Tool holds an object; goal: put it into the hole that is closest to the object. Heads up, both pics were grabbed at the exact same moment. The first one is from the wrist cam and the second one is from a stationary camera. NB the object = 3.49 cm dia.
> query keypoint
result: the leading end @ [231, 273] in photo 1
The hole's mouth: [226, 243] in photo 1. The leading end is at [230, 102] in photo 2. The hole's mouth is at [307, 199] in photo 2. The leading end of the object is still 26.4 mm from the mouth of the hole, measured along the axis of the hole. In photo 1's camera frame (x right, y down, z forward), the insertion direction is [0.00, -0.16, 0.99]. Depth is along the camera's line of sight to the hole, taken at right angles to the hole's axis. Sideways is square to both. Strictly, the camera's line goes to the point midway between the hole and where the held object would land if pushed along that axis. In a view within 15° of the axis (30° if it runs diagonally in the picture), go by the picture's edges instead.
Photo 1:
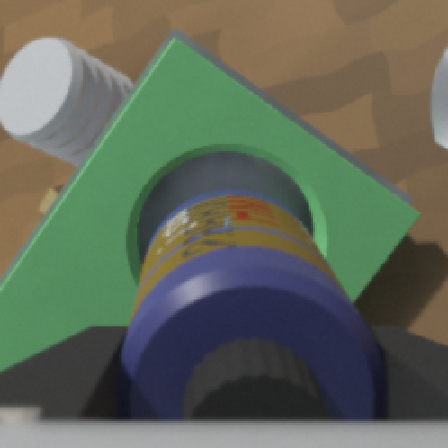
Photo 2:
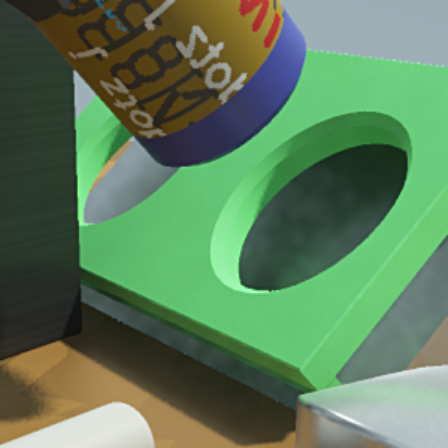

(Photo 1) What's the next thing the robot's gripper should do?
It's lined up and straight, so push it straight in.
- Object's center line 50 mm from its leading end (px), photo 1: [245, 365]
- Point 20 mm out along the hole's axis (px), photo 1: [230, 265]
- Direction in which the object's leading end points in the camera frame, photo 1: [0.00, -0.16, 0.99]
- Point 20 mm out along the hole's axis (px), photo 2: [250, 127]
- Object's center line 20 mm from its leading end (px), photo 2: [164, 18]
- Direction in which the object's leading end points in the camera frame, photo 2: [0.54, 0.54, 0.65]
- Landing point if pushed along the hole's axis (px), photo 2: [307, 199]
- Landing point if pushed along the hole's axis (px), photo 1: [226, 243]
